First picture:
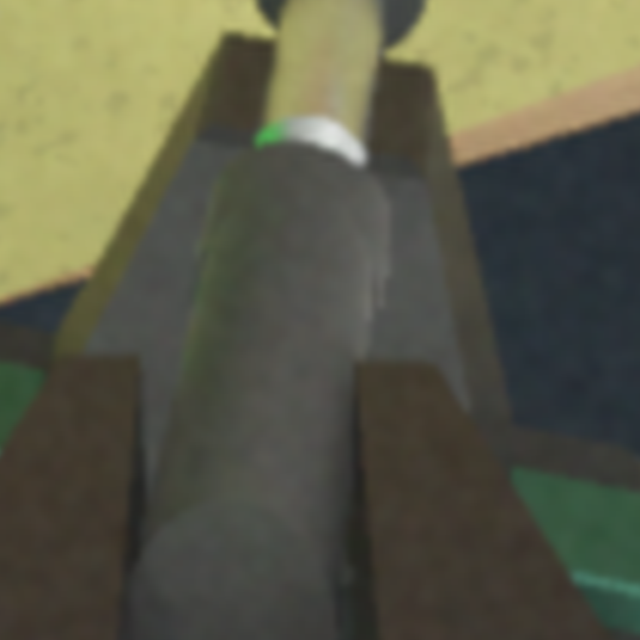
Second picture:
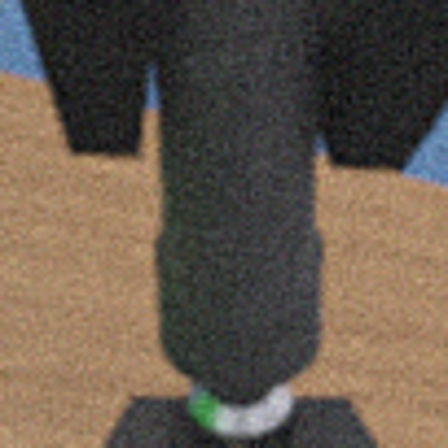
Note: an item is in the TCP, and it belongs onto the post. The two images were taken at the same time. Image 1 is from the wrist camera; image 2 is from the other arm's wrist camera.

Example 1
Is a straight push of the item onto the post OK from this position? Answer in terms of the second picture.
Yes. It's lined up and straight, so guide it straight on.
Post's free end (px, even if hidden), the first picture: (306, 173)
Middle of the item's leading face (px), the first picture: (300, 211)
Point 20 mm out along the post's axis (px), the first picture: (276, 344)
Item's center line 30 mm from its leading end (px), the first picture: (249, 510)
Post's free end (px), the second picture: (239, 383)
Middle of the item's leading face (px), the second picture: (239, 338)
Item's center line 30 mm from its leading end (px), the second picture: (235, 34)
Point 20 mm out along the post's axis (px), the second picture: (236, 198)
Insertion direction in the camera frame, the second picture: [0.04, 0.89, 0.45]
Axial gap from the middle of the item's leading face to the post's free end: 5 mm
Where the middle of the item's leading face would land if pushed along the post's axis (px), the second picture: (240, 382)
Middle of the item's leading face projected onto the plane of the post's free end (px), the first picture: (307, 171)
